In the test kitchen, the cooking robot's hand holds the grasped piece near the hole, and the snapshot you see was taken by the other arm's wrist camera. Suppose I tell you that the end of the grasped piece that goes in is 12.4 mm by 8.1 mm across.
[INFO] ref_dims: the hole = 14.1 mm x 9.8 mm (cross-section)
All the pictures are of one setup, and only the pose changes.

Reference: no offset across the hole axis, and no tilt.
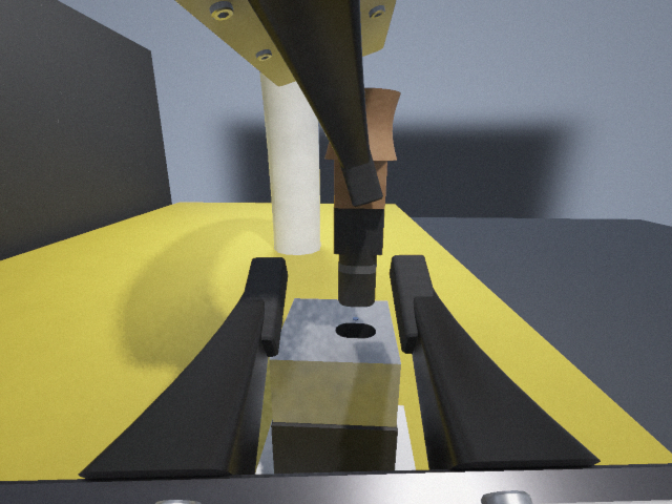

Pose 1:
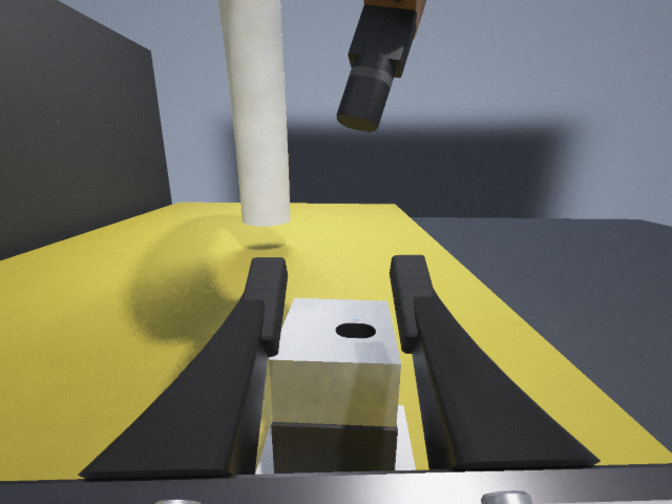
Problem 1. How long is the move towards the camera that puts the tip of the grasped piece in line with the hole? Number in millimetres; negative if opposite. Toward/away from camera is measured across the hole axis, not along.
-2
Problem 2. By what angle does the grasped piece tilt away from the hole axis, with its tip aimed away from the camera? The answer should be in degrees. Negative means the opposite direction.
-21.9
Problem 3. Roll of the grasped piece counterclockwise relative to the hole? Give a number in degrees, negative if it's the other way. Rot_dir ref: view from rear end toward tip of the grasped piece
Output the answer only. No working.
-13.3
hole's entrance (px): (355, 330)

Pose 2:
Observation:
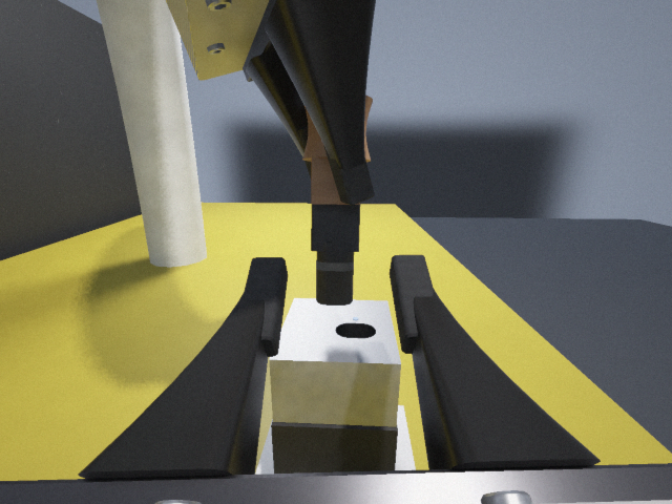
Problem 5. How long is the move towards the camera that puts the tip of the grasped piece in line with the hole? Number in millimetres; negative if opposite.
0
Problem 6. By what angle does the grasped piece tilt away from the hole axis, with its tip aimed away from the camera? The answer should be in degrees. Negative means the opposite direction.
-7.0
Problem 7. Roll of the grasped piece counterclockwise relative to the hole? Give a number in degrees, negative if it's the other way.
1.6
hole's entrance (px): (355, 330)

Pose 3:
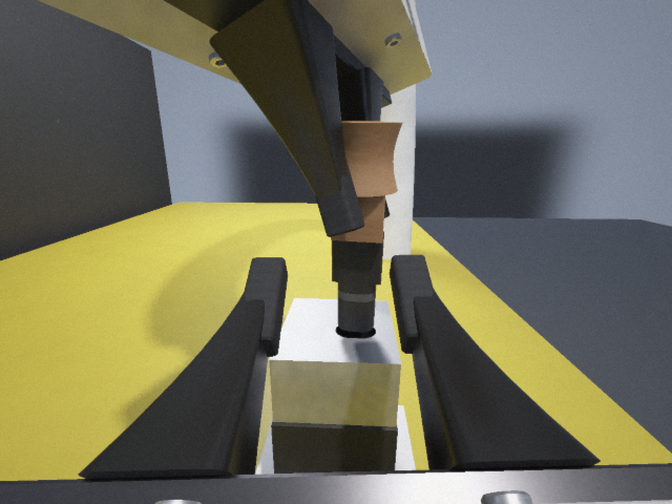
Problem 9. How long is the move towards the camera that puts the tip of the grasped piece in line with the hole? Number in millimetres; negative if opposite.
-2
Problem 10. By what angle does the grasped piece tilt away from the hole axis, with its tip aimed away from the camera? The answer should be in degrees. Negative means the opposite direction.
5.8
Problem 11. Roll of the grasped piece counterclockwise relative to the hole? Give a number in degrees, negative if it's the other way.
-5.3
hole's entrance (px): (355, 330)

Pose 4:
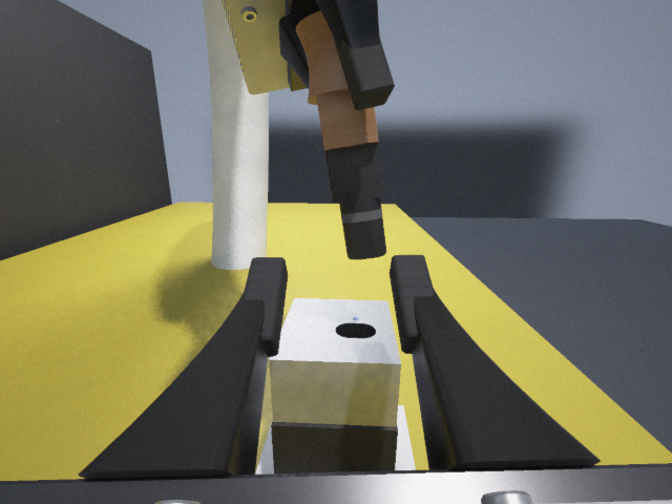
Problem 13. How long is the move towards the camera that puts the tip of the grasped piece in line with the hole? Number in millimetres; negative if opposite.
-3
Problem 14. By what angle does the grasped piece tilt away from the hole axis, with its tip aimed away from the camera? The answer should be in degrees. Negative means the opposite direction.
-1.8
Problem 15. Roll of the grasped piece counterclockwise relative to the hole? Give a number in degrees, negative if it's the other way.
-2.2
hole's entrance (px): (355, 330)
